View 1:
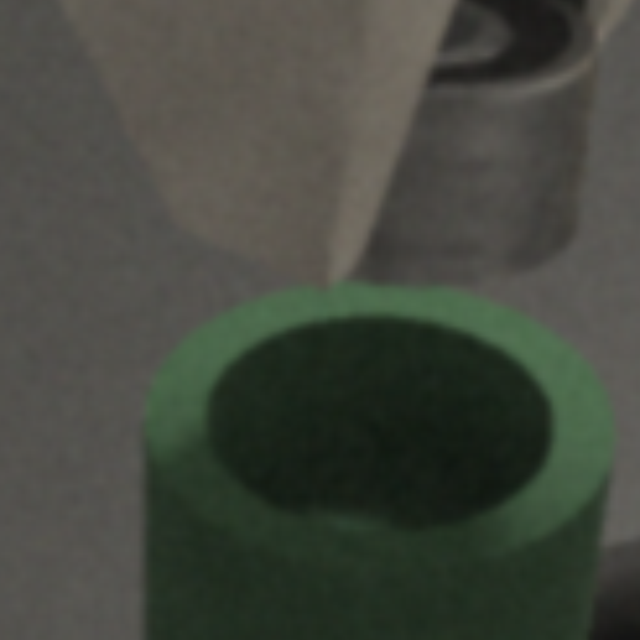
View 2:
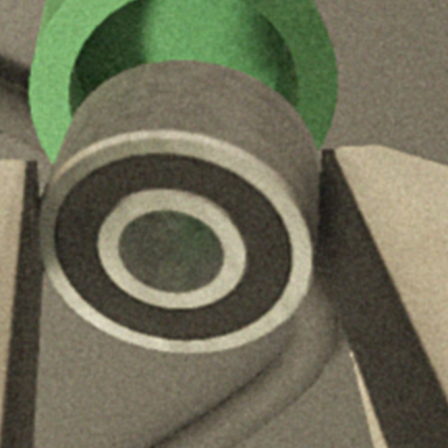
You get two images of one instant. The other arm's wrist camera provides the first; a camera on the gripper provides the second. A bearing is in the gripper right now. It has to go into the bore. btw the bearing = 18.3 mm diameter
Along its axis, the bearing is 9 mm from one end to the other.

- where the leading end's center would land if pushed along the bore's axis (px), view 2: (182, 97)
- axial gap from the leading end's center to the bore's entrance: 12.6 mm
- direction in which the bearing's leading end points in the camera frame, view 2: [0.22, -0.59, 0.78]
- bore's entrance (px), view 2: (182, 97)
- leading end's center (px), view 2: (188, 173)
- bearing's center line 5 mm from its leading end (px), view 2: (179, 214)

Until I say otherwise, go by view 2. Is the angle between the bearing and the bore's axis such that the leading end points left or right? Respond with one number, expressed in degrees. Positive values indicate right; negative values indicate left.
10

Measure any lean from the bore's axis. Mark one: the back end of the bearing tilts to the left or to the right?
left

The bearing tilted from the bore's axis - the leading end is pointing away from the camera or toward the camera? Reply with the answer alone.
toward

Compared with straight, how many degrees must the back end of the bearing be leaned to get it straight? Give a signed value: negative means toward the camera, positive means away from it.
-4°
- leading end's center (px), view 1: (395, 210)
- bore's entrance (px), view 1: (379, 419)
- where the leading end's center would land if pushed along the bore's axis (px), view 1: (379, 419)

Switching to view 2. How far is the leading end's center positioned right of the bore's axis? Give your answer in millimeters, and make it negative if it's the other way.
0.0
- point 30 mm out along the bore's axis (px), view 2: (200, 322)
